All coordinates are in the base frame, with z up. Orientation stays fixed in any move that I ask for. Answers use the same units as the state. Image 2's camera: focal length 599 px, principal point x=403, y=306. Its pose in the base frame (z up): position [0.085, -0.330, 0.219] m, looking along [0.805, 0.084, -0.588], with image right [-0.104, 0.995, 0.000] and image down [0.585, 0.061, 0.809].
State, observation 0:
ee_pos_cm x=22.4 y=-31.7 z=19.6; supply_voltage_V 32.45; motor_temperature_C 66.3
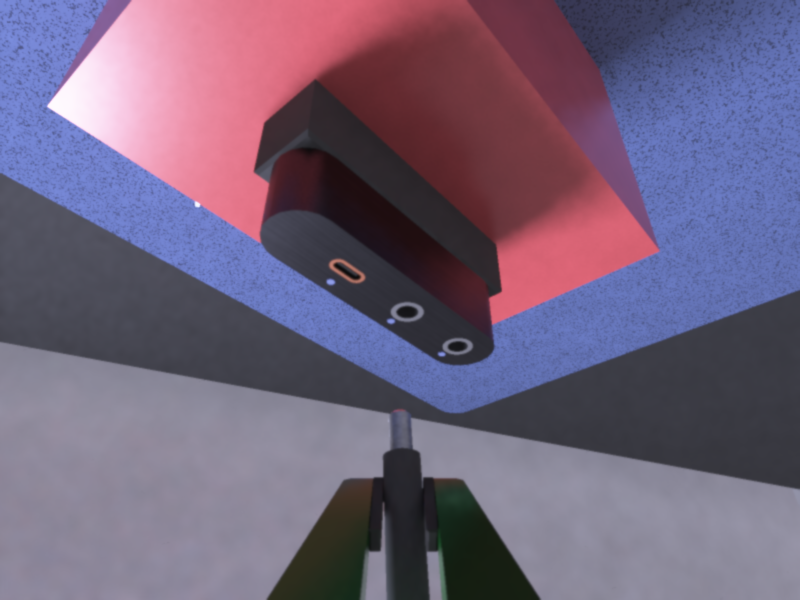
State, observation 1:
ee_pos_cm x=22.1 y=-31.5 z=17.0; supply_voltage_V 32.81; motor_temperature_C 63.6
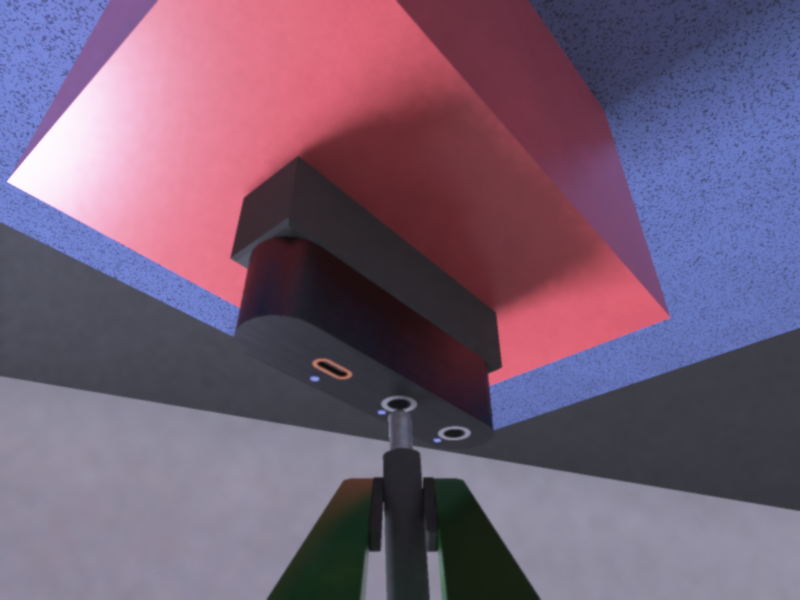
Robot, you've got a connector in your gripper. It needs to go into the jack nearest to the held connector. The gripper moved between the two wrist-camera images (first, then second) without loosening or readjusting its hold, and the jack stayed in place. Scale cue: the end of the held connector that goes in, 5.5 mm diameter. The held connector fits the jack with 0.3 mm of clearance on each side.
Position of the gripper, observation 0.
x=22.4 y=-31.7 z=19.6

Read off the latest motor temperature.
63.6 C

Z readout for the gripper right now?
17.0

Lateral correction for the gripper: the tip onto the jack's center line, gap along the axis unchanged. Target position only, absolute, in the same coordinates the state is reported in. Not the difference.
x=22.1 y=-31.5 z=17.0
